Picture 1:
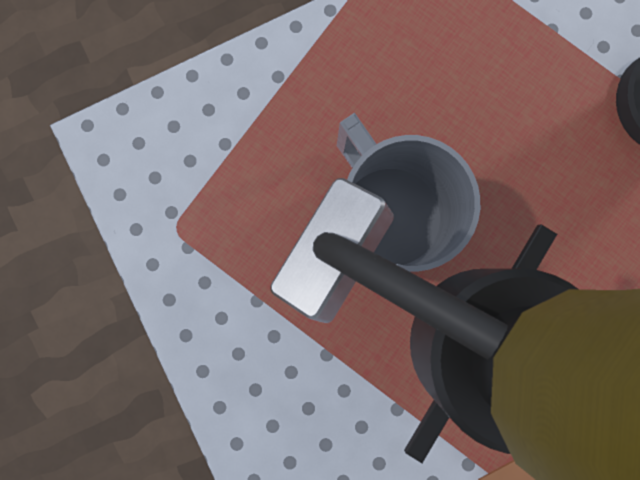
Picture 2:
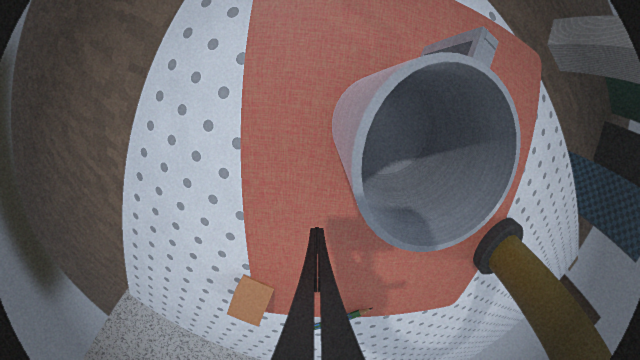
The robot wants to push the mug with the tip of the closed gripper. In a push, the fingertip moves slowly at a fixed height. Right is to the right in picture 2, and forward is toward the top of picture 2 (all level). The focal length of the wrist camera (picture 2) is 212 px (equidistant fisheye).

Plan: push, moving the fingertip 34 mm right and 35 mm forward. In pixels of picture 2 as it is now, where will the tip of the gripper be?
(377, 180)

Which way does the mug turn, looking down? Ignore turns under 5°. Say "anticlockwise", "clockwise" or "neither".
neither
